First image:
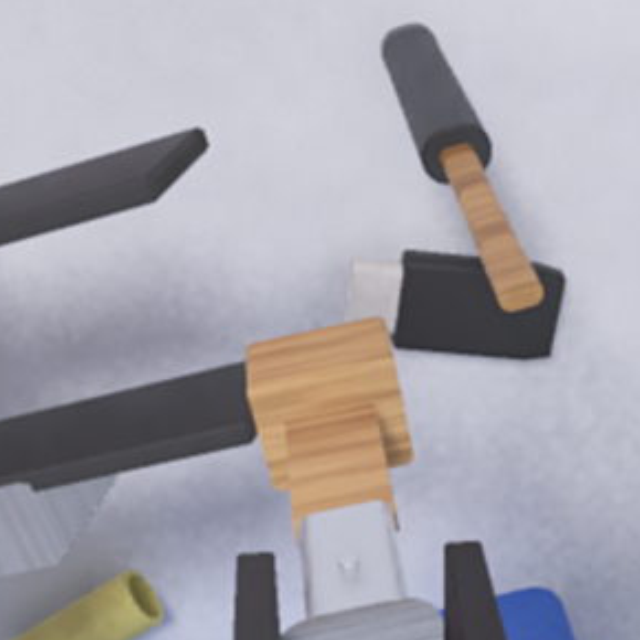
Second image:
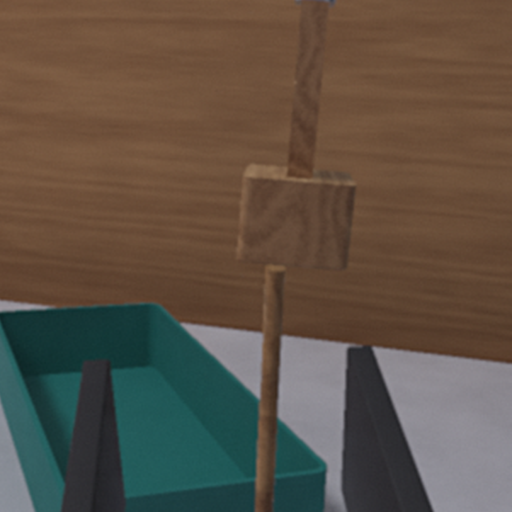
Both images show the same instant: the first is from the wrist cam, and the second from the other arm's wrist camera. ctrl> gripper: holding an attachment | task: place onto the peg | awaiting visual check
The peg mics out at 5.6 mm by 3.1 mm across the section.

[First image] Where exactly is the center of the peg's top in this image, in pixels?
(521, 296)

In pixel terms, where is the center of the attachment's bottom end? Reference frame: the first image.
(326, 381)

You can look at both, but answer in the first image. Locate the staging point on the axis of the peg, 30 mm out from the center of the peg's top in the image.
(569, 401)

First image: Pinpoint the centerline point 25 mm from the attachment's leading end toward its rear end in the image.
(341, 489)

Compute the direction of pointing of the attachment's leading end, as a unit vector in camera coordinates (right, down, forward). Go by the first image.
[-0.11, -0.55, 0.83]

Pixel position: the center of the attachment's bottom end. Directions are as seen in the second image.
(292, 254)

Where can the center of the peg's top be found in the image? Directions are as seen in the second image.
(275, 267)

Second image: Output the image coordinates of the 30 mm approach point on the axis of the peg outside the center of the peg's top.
(284, 80)

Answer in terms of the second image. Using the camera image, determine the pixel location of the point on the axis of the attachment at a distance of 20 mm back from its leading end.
(305, 105)

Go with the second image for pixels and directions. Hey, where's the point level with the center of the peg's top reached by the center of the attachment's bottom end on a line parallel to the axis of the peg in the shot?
(289, 307)

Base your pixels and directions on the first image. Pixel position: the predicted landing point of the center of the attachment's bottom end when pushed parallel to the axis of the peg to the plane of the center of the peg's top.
(323, 356)

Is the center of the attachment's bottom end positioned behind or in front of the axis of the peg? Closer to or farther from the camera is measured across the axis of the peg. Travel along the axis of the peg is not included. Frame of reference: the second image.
In front

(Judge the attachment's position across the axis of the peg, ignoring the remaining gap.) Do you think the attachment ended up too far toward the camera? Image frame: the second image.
Yes

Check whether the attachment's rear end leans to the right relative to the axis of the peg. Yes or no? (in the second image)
Yes

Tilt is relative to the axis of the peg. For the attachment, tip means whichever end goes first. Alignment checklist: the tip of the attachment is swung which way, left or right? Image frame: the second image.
left

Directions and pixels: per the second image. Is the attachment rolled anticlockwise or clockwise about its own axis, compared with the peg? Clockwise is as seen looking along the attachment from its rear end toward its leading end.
Clockwise
